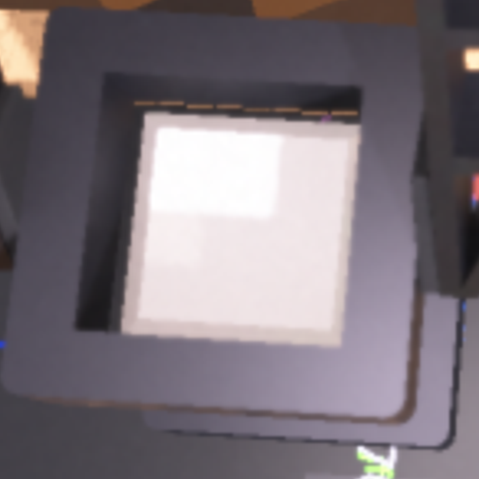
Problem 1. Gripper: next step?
It's lined up and straight, so push it straight on.

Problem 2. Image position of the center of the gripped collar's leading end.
[243, 228]

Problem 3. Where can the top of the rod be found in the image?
[244, 228]

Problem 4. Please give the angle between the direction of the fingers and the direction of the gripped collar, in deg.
30 degrees

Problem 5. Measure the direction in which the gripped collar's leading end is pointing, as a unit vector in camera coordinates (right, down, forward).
[0.02, 0.17, 0.98]

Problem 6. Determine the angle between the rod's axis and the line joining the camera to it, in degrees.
17 degrees

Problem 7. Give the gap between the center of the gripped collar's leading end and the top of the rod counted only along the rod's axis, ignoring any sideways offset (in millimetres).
0.2 mm

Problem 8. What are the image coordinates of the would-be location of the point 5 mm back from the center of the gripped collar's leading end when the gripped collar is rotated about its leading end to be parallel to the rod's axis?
[231, 216]

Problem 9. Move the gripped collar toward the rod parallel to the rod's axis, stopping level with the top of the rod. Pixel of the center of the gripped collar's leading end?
[244, 228]
